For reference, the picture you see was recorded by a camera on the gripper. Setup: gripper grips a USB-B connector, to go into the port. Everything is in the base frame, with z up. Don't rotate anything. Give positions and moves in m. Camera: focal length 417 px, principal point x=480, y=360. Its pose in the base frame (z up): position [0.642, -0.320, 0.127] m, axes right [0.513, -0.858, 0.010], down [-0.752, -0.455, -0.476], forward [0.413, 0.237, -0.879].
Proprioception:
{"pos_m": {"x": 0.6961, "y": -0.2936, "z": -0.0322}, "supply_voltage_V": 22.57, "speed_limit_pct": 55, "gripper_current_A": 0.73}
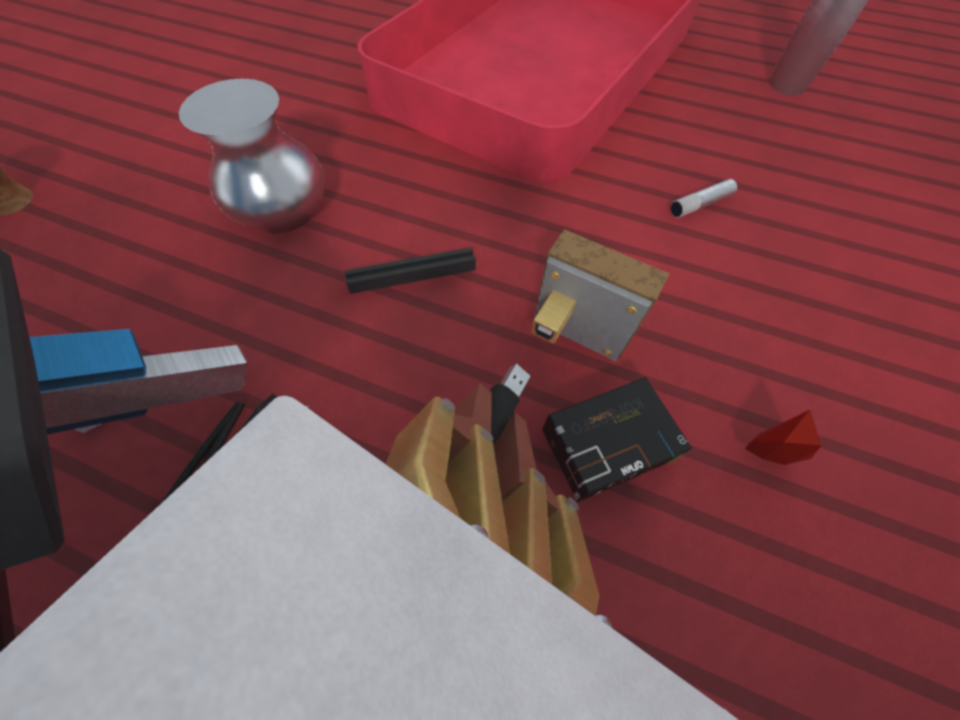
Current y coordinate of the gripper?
-0.2936 m
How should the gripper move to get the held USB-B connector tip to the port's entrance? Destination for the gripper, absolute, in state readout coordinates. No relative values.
{"x": 0.7198, "y": -0.2936, "z": -0.0332}
